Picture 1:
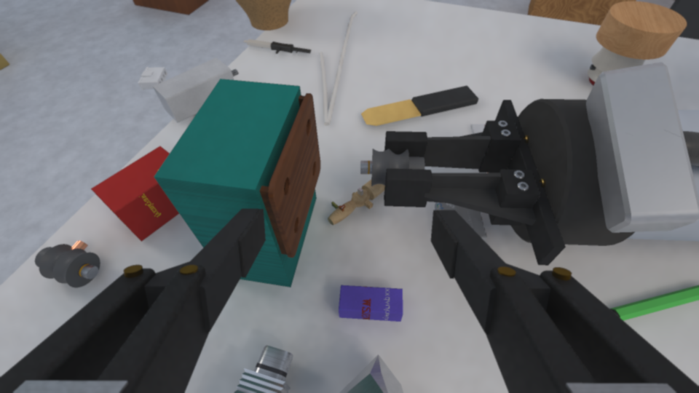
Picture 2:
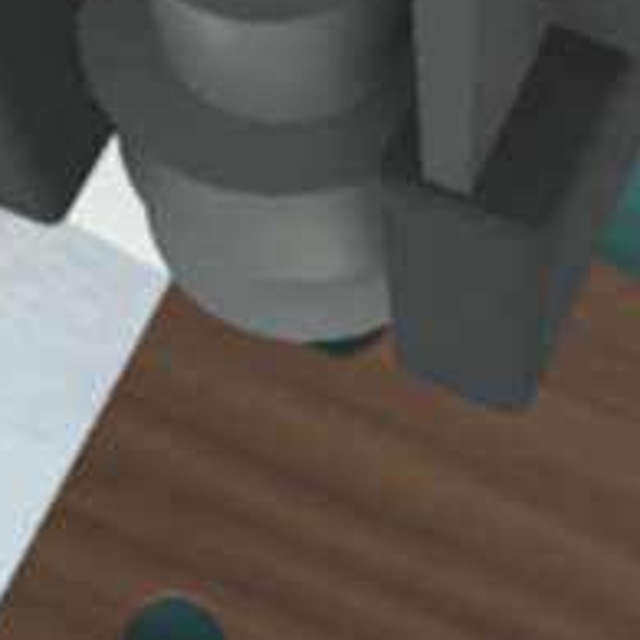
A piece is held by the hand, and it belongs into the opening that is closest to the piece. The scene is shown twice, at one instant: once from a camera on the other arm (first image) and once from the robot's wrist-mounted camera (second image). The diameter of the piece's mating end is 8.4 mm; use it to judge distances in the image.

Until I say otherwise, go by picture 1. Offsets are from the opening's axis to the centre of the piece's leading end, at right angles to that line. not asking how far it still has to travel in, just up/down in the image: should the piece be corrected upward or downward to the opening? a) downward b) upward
a

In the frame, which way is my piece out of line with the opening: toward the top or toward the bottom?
top

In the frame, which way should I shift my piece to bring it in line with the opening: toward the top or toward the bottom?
bottom

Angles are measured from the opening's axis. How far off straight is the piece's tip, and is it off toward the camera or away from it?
4°, toward the camera

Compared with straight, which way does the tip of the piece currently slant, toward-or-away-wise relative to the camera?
Toward the camera

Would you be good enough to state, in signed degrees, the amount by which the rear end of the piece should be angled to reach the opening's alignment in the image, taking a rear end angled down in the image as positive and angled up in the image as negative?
+5°

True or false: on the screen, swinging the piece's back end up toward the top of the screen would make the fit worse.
True

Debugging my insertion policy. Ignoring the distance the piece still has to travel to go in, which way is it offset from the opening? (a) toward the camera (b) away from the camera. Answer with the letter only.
a

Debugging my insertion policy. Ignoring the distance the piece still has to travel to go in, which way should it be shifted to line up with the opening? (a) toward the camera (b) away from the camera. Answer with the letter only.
b
